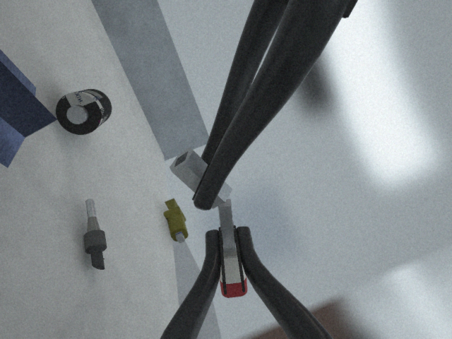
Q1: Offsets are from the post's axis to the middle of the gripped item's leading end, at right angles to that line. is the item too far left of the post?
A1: yes
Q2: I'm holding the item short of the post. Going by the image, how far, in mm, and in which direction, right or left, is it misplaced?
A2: 1.5 mm, left
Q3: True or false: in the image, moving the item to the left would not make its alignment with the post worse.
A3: False
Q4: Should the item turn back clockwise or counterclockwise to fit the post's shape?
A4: counterclockwise
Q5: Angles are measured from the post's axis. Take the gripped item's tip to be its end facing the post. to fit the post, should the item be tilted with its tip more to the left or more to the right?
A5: left
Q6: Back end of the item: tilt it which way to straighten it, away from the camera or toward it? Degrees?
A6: Away from the camera, 4°
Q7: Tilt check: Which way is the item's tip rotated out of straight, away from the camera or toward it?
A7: The tip is rotated 4° away from the camera.
